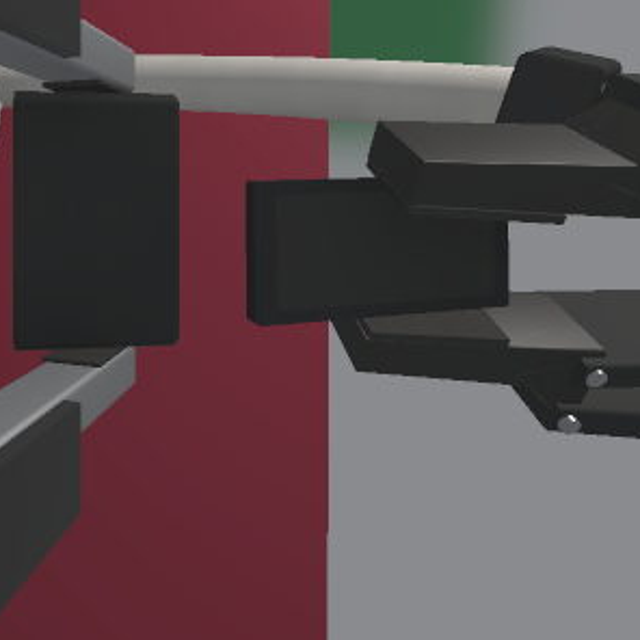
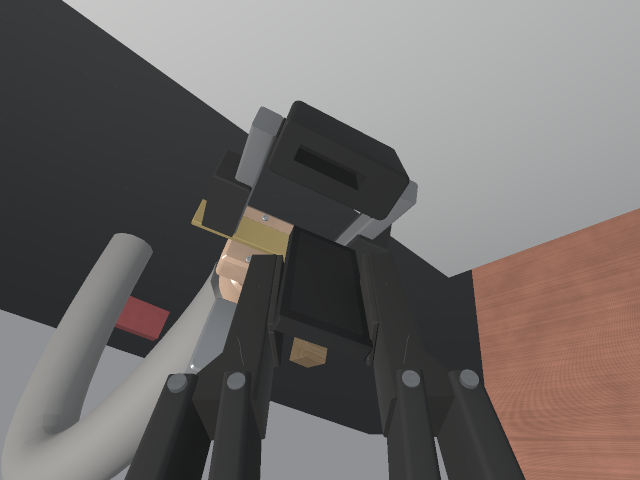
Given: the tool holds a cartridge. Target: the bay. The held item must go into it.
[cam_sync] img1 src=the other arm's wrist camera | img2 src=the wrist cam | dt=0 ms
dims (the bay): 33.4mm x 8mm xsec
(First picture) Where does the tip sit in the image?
(250, 252)
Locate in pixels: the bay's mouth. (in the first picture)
(168, 198)
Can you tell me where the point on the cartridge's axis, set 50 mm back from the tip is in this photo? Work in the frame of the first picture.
(445, 242)
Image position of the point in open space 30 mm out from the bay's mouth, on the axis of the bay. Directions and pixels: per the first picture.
(276, 198)
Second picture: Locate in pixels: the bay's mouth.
(330, 168)
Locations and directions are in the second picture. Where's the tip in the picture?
(322, 242)
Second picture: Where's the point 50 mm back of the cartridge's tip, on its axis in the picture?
(323, 308)
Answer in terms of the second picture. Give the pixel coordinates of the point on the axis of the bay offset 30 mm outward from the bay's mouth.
(331, 196)
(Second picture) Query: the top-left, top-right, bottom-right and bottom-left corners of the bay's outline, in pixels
(300, 143), (367, 176), (358, 190), (293, 159)
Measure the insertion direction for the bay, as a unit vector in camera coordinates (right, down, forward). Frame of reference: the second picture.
[0.00, -0.53, 0.85]
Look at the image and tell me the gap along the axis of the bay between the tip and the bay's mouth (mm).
11.7 mm
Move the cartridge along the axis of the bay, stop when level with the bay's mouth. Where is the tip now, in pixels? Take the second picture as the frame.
(322, 229)
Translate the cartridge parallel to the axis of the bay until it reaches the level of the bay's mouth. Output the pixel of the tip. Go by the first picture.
(198, 253)
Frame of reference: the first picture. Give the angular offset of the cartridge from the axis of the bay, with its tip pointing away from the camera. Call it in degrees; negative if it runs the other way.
-5
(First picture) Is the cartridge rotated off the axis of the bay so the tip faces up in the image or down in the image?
Down
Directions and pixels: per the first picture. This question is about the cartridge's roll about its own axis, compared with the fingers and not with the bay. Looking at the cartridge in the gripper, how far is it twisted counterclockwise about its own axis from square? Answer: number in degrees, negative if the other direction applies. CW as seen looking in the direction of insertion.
-25
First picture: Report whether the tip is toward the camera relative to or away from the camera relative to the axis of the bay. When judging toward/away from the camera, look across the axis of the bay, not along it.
Toward
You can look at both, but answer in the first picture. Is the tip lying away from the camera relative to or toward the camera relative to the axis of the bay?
Toward
